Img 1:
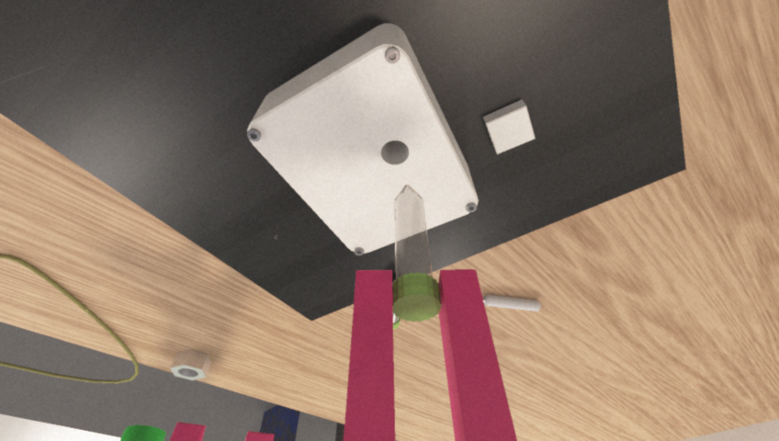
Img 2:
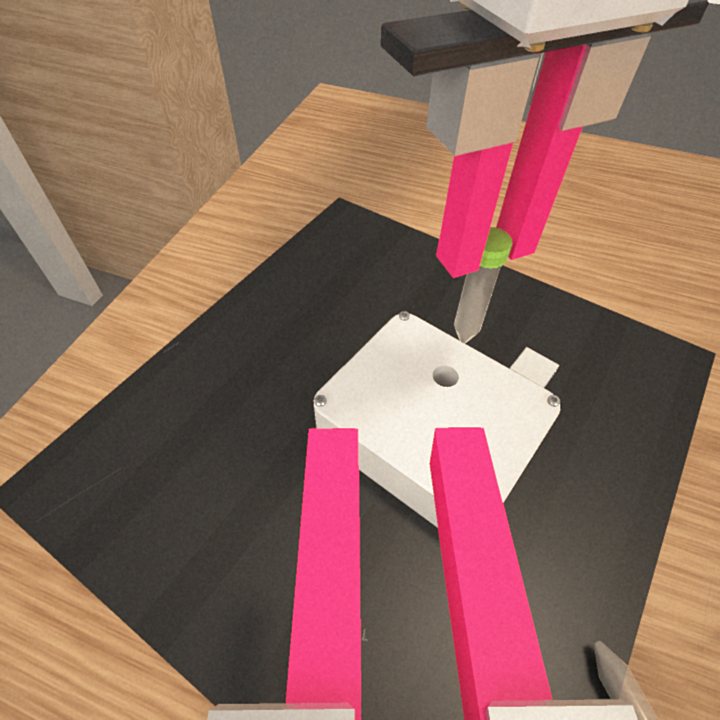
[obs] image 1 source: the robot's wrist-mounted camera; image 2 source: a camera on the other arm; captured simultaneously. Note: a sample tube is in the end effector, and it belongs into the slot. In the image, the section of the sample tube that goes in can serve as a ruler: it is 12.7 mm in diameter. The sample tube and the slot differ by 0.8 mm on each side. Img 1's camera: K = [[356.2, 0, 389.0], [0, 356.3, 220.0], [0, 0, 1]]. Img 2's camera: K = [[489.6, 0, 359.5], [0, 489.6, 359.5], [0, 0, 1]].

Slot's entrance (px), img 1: (395, 153)
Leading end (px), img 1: (407, 187)
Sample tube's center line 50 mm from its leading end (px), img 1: (414, 275)
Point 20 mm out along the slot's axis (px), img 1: (395, 176)
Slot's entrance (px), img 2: (445, 376)
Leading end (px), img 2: (463, 340)
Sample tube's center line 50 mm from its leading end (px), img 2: (484, 264)
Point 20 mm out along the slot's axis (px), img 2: (451, 353)
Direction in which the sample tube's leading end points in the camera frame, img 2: [-0.01, 0.60, 0.80]
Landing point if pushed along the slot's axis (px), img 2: (453, 373)
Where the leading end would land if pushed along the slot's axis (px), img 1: (404, 153)
